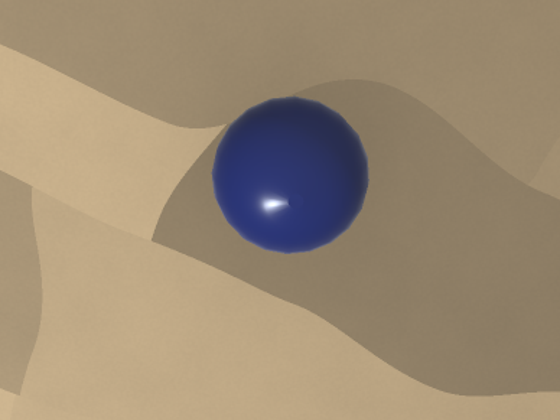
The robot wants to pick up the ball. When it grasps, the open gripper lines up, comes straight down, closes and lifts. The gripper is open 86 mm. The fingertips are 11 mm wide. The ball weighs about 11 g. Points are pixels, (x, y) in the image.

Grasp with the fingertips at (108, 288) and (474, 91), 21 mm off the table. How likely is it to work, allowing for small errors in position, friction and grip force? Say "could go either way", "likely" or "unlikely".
could go either way
